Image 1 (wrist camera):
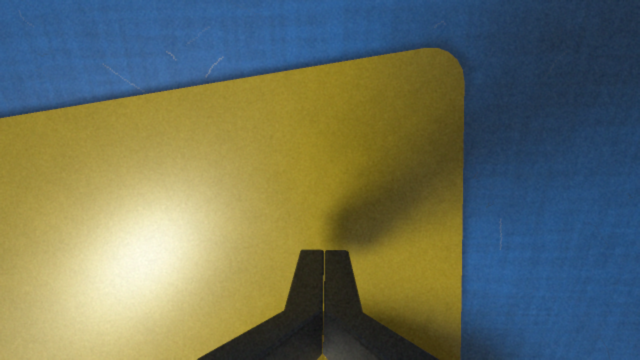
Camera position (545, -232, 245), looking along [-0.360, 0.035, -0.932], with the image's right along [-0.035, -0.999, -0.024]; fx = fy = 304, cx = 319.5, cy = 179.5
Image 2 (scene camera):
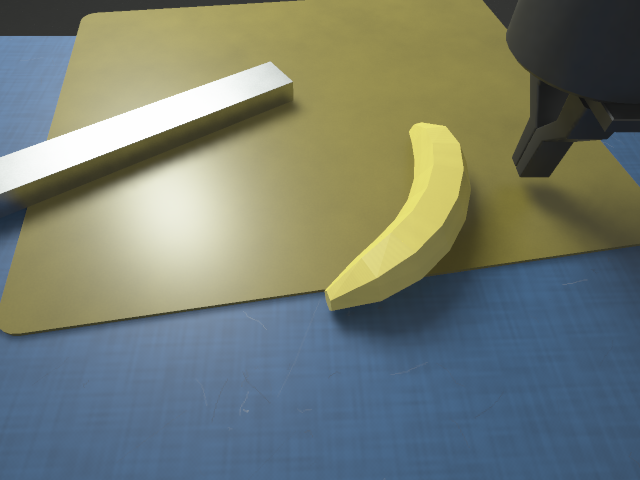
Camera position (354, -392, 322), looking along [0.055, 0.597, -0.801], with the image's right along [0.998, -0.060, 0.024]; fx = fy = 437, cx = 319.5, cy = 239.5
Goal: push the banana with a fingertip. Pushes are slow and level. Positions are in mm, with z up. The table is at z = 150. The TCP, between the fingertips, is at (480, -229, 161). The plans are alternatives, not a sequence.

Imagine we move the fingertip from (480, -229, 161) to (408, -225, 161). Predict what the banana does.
It slides, and turns counterclockwise by about 35° (seen from above).

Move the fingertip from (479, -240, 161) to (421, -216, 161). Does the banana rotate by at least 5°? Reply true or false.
true

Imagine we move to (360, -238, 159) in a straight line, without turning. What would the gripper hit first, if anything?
The banana
